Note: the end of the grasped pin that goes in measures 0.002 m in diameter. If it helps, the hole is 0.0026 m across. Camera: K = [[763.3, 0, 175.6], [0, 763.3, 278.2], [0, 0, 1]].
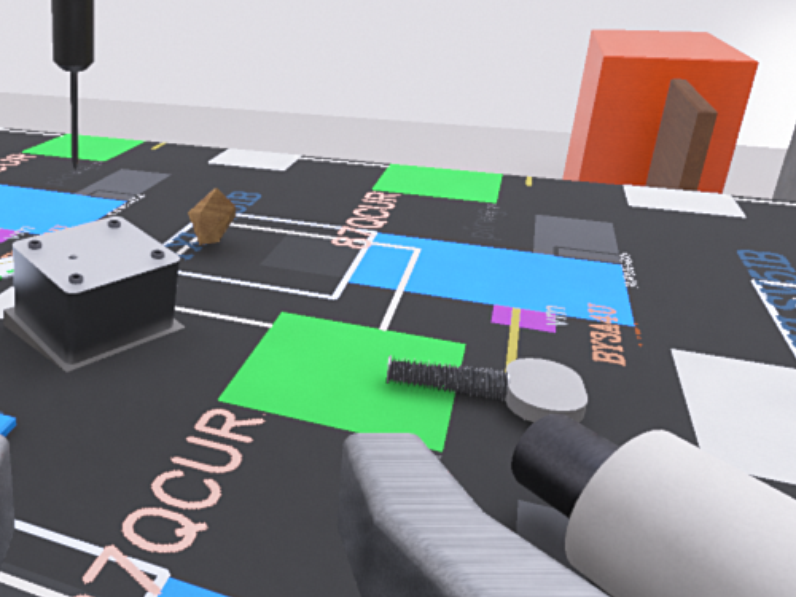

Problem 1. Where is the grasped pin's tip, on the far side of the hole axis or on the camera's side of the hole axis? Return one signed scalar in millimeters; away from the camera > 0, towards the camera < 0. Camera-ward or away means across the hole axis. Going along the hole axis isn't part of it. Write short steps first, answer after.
Tip at [75, 170], hole at [73, 256]
Gap along the axis ≈ 28.2 mm
Pushed straight in, it lands at [73, 262]
Its miss has a component of 5.7 px towards the camera
Scale that way ≈ 1.69 px/mm
Offset = 5.7 / 1.69 = 3.4 mm
Final answer: -3.4

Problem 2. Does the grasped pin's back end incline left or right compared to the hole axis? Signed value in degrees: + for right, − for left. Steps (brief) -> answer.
Tip at [75, 170]
30 mm back along its center line: [73, 57]
If it were straight, that would be at [77, 57]
The difference has a component of 3.3 px left
At about 4.08 px/mm, that's 3.3 / 4.08 = 0.8 mm
Its back end leans asin(0.8 / 30) = 2° that way, so its tip points right
Final answer: -2

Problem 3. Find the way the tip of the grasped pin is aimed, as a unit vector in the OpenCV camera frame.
[-0.06, 0.86, 0.51]

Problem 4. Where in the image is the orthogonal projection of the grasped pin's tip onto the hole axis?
[74, 165]
